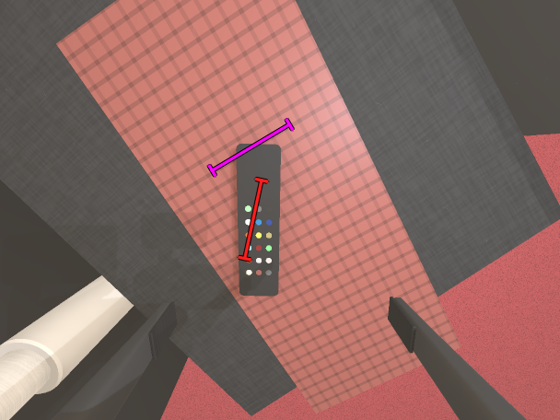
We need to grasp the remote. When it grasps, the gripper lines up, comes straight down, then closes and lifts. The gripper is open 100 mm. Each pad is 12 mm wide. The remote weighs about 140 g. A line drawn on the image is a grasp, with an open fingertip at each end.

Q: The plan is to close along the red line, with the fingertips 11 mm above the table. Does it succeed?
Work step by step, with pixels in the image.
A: Open fingertips: [244, 258] and [261, 180]
Way in: a finger hits the remote at [266, 182].
Answer: No.
